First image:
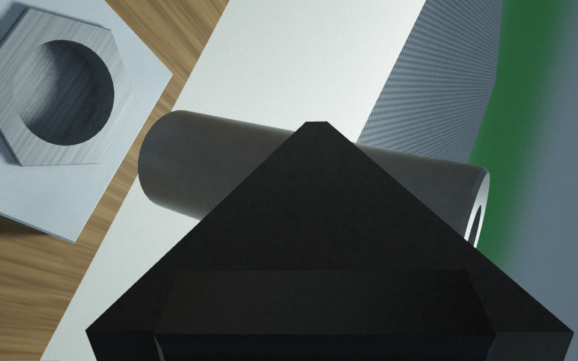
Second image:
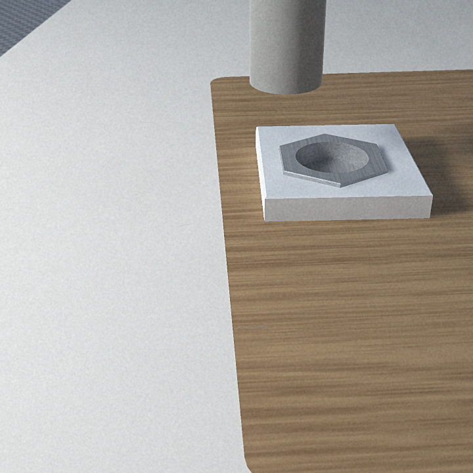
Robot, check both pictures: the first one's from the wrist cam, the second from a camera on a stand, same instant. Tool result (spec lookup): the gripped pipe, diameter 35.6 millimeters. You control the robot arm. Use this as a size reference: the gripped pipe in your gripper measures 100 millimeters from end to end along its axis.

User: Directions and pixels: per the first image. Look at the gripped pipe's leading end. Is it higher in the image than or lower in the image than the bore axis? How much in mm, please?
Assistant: lower, 13.6 mm
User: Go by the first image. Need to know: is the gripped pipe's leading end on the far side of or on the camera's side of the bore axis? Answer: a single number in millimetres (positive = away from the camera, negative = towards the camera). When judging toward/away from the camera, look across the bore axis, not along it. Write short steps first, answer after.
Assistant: The first image: leading end at (178, 159), bore at (69, 94)
The second image: leading end at (285, 81), bore at (331, 156)
Let g be the gap along the axis, d the offset away from the first image's camera, and s the offset downward in the first image
s ≈ 13.6 mm
In the first image it looks 37.2 mm out along the axis: 0.53 g + 0.85 d - 0.06 s = 37.2
In the second image it looks 35.5 mm out along the axis: 0.91 g - 0.22 d + 0.37 s = 35.5
Solving: g = 38.5 mm, d = 20.7 mm
=> +20.7
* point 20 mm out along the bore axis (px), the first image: (103, 101)
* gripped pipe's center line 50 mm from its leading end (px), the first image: (297, 192)
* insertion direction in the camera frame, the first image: [-0.84, -0.22, 0.49]
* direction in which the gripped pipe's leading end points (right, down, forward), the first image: [-0.84, -0.22, 0.49]
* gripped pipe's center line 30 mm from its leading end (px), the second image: (287, 20)
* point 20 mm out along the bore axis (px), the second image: (334, 120)
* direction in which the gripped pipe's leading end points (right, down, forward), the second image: [0.01, 0.85, 0.52]
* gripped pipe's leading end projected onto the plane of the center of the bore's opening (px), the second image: (283, 153)
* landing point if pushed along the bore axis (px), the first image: (110, 141)
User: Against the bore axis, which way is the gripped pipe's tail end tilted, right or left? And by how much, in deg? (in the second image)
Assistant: 0°
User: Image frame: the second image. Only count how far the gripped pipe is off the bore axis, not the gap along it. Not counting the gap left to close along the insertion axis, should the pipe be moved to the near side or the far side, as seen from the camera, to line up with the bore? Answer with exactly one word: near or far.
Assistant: near
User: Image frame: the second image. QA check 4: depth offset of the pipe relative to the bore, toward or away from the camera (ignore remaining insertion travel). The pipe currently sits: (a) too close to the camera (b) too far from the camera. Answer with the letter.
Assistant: b
